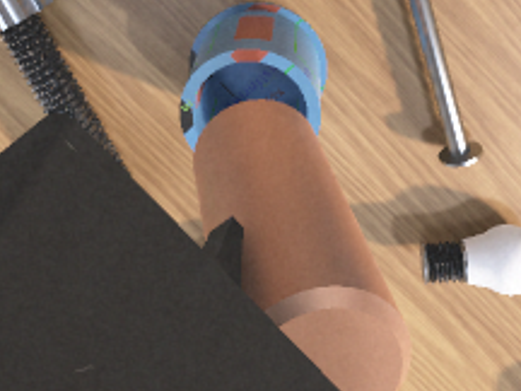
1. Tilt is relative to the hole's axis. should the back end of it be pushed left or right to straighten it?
left
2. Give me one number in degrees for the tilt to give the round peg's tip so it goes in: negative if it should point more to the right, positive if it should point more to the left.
-12.3°
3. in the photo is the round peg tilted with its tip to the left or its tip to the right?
left
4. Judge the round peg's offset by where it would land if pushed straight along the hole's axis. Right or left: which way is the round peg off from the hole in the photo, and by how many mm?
Right, 2.4 mm
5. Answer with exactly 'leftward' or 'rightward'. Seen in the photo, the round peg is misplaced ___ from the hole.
rightward
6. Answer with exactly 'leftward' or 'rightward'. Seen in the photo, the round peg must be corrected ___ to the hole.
leftward
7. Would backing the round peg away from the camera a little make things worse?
No
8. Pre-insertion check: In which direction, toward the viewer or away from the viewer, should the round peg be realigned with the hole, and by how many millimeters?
Away from the viewer, 2.9 mm
